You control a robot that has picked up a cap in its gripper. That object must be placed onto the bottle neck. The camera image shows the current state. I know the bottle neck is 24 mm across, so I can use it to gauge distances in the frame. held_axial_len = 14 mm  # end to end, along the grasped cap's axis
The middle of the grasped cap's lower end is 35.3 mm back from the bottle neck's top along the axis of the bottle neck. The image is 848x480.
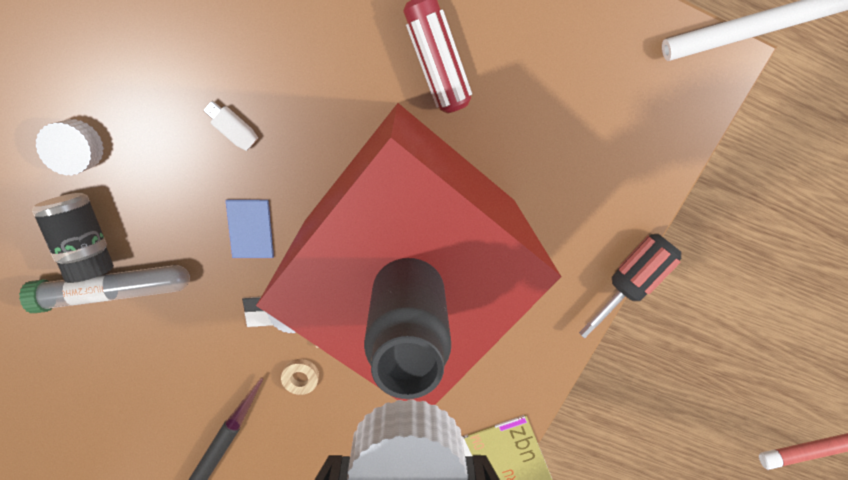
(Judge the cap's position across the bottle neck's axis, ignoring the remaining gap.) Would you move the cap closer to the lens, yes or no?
Yes
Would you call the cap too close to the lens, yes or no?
No
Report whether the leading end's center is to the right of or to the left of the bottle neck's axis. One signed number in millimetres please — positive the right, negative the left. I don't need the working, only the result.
0.3
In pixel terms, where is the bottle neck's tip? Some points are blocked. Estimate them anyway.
(407, 369)
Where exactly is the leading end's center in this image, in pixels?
(407, 445)
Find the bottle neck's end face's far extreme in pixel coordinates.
(407, 398)
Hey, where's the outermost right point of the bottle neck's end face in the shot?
(442, 369)
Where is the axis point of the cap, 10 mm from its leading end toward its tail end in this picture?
(407, 473)
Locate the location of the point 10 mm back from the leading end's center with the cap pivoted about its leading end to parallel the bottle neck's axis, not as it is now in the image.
(407, 473)
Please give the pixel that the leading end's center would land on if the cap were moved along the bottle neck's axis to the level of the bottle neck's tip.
(408, 371)
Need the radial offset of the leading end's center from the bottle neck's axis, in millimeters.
0.9
